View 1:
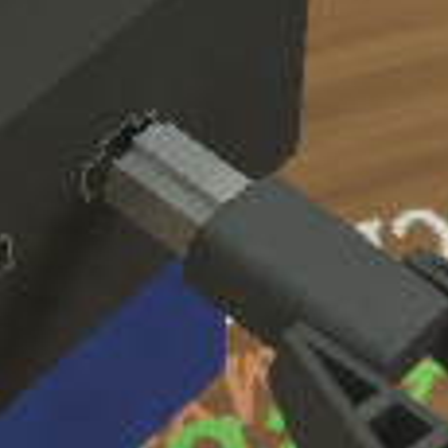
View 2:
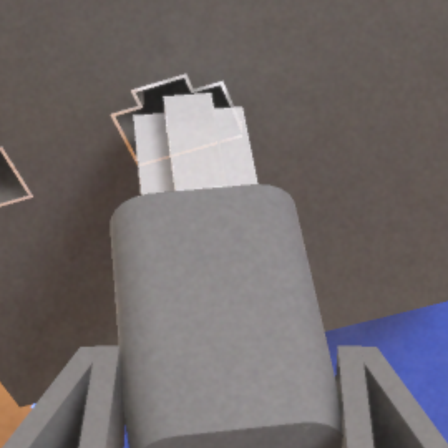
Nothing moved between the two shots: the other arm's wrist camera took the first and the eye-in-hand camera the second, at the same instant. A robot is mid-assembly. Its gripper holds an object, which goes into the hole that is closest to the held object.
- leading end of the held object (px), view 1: [135, 159]
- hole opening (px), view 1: [119, 156]
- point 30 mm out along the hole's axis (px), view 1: [290, 298]
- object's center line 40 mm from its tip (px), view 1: [384, 340]
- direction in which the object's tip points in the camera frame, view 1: [-0.75, -0.56, 0.34]
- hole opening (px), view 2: [179, 125]
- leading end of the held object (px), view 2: [188, 133]
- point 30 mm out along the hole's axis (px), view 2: [177, 330]
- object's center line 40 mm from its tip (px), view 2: [234, 432]
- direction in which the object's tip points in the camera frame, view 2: [-0.13, -0.71, 0.69]
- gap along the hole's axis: 1.8 mm
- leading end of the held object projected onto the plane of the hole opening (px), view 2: [188, 123]
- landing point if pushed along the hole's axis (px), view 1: [125, 151]

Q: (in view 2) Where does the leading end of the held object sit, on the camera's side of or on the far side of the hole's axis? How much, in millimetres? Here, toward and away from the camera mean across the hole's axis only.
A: camera's side, 0.2 mm

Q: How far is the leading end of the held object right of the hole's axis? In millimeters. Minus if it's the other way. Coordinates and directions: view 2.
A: 1.1

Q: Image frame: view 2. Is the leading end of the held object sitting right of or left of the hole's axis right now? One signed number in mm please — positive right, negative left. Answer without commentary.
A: 1.1

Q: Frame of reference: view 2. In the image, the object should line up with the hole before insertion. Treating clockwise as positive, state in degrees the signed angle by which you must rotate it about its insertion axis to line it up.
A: -19°

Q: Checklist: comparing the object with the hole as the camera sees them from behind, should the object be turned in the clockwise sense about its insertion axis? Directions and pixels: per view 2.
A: No

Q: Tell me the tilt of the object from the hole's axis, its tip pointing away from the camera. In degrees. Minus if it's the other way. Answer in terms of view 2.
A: -1

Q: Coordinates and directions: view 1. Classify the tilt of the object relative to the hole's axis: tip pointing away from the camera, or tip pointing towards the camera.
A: towards

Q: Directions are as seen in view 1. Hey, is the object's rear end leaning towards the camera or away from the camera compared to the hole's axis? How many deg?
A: away, 4°
